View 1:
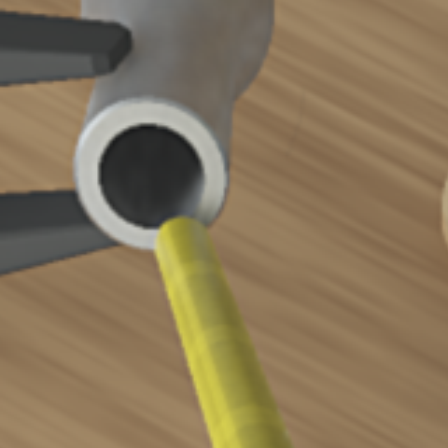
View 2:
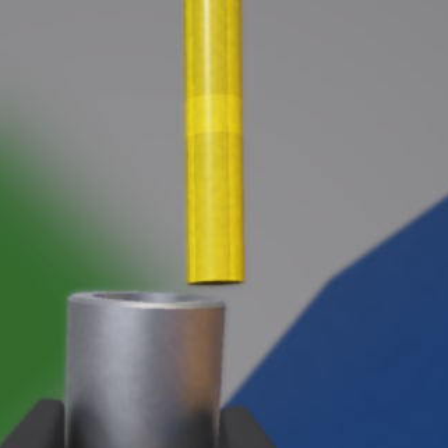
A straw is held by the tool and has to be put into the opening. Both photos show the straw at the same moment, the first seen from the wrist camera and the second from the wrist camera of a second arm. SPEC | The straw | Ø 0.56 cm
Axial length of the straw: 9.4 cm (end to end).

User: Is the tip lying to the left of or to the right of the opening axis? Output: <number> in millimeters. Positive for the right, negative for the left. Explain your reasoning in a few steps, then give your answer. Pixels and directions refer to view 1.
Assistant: Tip at [183, 245], opening at [151, 177]
Gap along the axis ≈ 1.4 mm
Pushed straight in, it lands at [184, 240]
Its miss has a component of 40.3 px to the right
Scale that way ≈ 10.27 px/mm
Offset = 40.3 / 10.27 = 3.9 mm
Answer: 3.9

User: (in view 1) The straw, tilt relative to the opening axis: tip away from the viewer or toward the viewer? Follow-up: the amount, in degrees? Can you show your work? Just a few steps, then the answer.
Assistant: Tip at [183, 245]
30 mm back along its center line: [220, 353]
If it were straight, that would be at [169, 381]
The difference has a component of 33.9 px toward the viewer
At about 10.93 px/mm, that's 33.9 / 10.93 = 3.1 mm
Its back end leans asin(3.1 / 30) = 6° that way, so its tip points away from the viewer
Answer: away, 6 degrees

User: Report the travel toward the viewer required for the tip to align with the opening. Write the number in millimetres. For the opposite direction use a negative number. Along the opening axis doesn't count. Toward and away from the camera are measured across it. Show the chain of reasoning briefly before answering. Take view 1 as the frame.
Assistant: View 1: tip at [183, 245], opening at [151, 177]
View 2: tip at [215, 283], opening at [146, 297]
Let g be the gap along the axis, d the offset away from view 1's camera, and s the offset to the right in view 1
s ≈ 3.9 mm
In view 1 it looks 5.7 mm out along the axis: 0.34 g + 0.94 d - 0.03 s = 5.7
In view 2 it looks 1.6 mm out along the axis: 1.0 g - 0.02 d + 0.07 s = 1.6
Solving: g = 1.4 mm, d = 5.7 mm
Answer: 5.7

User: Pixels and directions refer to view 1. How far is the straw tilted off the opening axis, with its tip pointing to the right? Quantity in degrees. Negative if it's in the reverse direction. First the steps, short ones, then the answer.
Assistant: Tip at [183, 245]
30 mm back along its center line: [220, 353]
If it were straight, that would be at [169, 381]
The difference has a component of 47.0 px to the right
At about 11.97 px/mm, that's 47.0 / 11.97 = 3.9 mm
Its back end leans asin(3.9 / 30) = 7° that way, so its tip points to the left
Answer: -7

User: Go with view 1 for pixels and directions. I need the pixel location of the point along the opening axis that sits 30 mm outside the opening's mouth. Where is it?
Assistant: [131, 304]

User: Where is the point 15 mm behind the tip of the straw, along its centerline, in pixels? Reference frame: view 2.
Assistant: [213, 126]

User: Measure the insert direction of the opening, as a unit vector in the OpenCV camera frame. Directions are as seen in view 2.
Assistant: [-0.03, 0.98, 0.20]

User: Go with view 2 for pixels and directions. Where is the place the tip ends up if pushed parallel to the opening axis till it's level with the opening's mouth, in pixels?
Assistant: [214, 298]

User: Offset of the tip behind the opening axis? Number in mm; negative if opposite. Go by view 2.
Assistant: 2.2

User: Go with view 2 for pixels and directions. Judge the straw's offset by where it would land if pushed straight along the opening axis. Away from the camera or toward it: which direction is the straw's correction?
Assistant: Toward the camera.
